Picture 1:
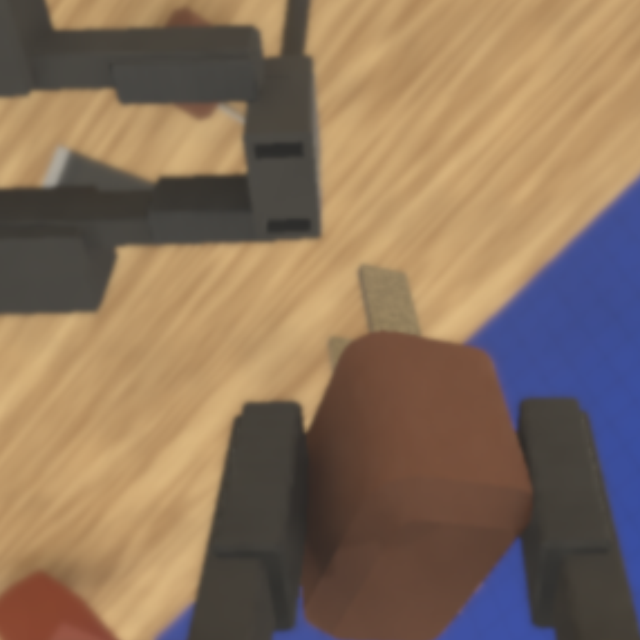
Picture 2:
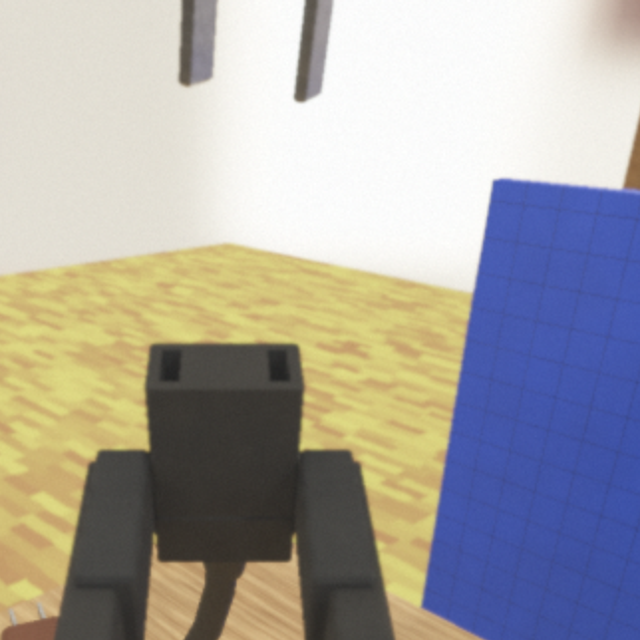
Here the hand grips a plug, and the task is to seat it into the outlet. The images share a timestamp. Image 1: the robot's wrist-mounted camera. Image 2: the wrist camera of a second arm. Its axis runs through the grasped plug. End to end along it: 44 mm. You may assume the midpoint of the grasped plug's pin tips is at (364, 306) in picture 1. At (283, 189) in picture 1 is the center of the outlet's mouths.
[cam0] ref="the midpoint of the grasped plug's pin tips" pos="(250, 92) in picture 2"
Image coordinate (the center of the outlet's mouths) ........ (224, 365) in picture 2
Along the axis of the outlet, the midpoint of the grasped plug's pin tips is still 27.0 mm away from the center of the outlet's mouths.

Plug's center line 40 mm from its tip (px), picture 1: (413, 555)
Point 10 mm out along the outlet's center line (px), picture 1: (281, 224)
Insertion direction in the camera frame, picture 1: [-0.07, -0.71, 0.70]
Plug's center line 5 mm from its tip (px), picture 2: (255, 39)
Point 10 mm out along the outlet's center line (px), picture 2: (224, 286)
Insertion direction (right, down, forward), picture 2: [0.00, 0.77, 0.64]
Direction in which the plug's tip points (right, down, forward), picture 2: [-0.08, 0.82, 0.57]
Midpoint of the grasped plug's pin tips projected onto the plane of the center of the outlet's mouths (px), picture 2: (246, 318)
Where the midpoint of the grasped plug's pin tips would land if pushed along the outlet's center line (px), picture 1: (358, 202)

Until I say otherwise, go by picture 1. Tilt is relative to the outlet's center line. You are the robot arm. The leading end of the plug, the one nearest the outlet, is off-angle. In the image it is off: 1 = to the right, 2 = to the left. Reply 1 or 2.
2

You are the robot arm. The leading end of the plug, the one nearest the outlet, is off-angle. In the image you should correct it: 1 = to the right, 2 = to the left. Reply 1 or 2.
1

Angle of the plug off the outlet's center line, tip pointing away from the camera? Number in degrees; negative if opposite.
-4

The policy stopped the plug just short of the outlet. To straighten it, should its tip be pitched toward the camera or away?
Its tip should be pitched away from the camera.

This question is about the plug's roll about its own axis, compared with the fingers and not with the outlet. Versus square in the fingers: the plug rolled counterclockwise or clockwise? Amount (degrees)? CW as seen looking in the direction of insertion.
Clockwise, 22°

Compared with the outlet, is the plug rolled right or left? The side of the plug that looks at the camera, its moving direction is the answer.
Right

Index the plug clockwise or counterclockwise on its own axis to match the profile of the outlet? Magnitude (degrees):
Counterclockwise, 22°

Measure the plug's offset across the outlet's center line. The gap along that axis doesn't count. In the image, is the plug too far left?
No

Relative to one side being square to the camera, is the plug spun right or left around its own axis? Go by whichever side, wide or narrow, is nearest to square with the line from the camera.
Right

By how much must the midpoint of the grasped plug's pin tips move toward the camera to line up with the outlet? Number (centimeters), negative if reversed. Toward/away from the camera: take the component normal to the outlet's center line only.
0.2

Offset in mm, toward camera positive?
-2 mm
